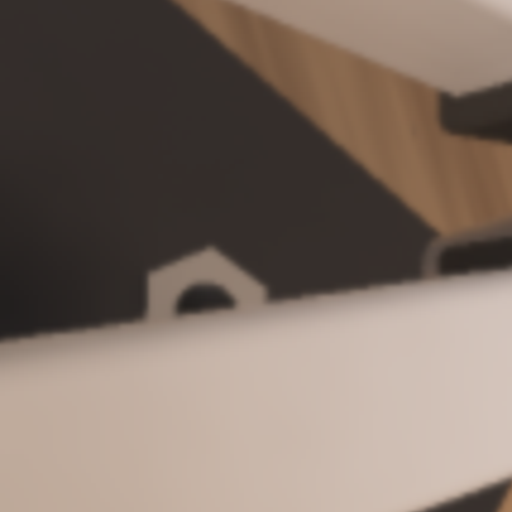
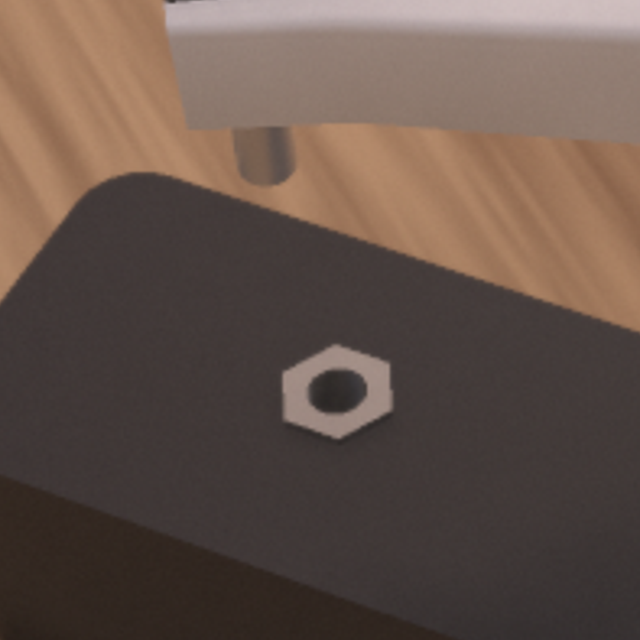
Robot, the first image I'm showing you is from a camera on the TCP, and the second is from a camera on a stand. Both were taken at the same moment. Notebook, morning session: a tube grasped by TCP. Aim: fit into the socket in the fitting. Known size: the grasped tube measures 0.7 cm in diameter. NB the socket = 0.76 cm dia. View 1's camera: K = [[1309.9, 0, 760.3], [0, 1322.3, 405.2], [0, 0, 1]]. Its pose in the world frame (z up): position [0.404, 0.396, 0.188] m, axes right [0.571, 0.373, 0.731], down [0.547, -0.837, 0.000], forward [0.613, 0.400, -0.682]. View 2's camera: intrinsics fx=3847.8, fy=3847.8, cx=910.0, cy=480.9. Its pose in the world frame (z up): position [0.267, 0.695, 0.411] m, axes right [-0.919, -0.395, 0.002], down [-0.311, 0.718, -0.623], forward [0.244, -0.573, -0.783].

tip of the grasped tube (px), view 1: (455, 272)
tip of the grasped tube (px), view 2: (267, 162)
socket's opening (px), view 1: (207, 315)
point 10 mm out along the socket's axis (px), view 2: (327, 339)
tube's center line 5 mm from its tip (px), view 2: (262, 135)
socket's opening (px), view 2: (337, 391)
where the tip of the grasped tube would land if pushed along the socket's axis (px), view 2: (313, 407)

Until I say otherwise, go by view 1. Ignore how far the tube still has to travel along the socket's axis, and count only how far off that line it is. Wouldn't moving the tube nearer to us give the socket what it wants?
Yes

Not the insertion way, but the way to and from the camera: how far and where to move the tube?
3.4 mm closer to the camera

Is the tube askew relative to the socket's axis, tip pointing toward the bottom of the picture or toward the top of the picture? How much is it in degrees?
down, 5.4°
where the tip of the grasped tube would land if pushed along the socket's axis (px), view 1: (234, 298)
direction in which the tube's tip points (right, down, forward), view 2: [-0.03, 0.55, 0.83]
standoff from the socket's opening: 44.3 mm

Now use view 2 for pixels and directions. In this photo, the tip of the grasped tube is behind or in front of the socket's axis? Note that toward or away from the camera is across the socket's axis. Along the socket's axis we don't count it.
in front

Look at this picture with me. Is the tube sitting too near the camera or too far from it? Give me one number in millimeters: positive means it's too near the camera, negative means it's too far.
+1.9 mm

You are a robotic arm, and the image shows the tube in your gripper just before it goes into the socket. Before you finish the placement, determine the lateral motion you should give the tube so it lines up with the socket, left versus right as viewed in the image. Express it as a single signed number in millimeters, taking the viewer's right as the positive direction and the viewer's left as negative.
+3.3 mm

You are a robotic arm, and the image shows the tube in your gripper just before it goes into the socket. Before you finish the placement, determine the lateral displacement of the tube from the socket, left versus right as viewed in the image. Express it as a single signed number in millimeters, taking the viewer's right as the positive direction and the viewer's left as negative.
-3.3 mm
